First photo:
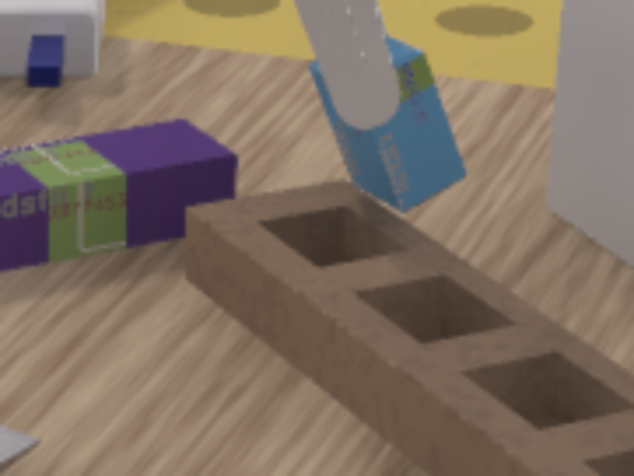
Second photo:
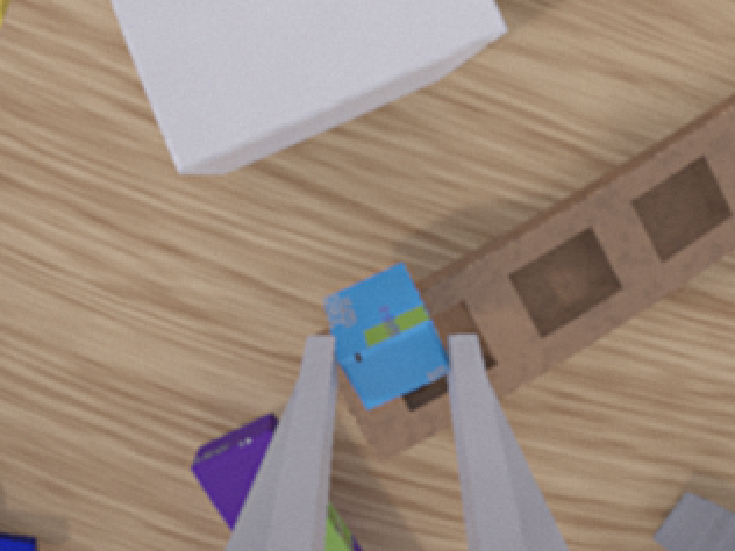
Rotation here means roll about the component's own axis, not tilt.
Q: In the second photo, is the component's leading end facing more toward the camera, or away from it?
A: away
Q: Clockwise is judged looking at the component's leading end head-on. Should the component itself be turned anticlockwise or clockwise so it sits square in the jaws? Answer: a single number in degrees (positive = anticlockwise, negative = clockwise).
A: 23
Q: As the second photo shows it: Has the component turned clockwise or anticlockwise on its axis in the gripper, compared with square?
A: anticlockwise
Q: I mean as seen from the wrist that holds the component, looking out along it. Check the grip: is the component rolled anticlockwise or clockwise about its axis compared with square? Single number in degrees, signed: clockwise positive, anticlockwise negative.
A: -23
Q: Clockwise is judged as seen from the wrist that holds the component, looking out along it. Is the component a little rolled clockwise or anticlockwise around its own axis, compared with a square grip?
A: anticlockwise
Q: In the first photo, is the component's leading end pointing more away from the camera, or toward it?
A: away
